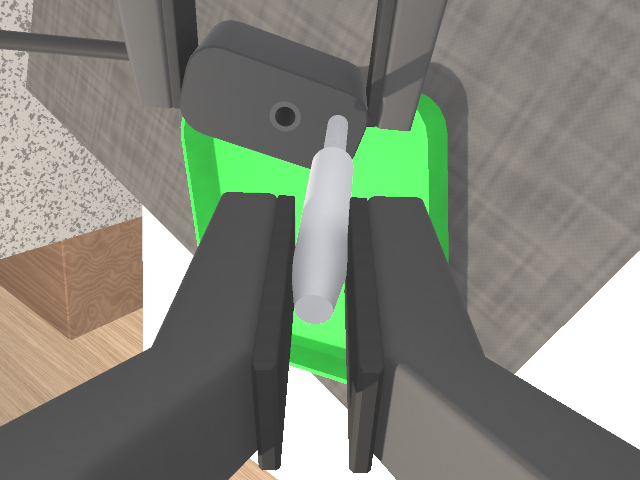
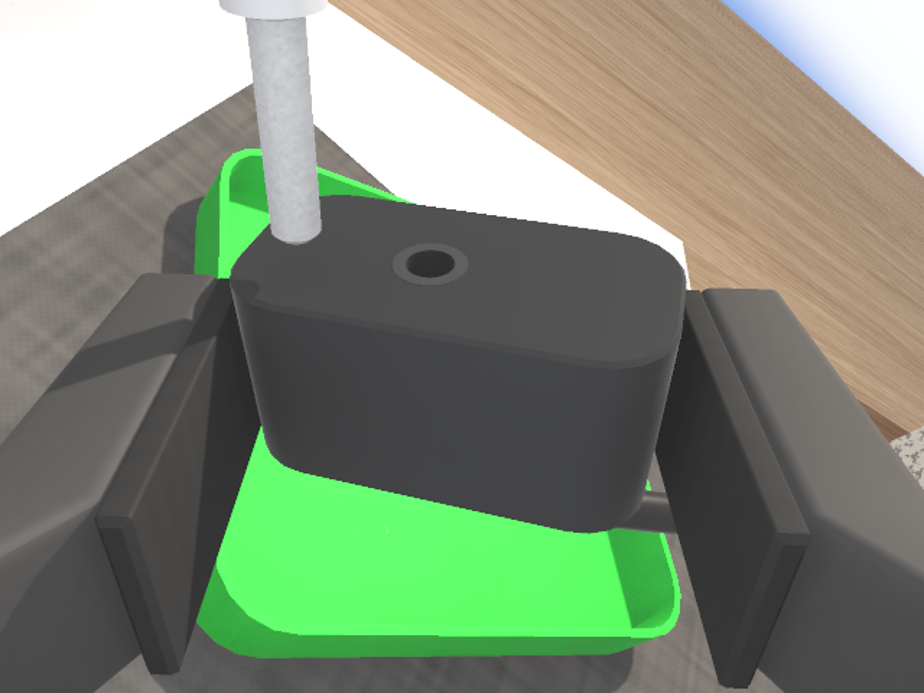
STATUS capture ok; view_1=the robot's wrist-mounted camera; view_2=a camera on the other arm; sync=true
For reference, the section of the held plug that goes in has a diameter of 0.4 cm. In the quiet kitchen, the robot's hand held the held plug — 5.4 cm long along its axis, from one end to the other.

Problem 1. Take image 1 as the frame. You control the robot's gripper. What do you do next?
Swing the held plug's tail end 2° right, pivoting on its leading end. Shift the held plug 10.7 mm left and 1.4 mm to the far side. Then push it straight in.
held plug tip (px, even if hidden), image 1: [338, 123]
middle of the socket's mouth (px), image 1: [285, 116]
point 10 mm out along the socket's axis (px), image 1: [280, 137]
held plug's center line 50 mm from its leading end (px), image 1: [316, 287]
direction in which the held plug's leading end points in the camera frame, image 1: [0.08, -0.58, 0.81]
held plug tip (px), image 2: [297, 235]
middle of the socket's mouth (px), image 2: [430, 263]
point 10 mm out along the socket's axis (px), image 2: [427, 154]
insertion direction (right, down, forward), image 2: [0.00, 0.77, 0.64]
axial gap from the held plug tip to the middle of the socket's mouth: 3.3 mm
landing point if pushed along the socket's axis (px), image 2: [302, 268]
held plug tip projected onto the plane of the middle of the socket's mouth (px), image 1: [338, 116]
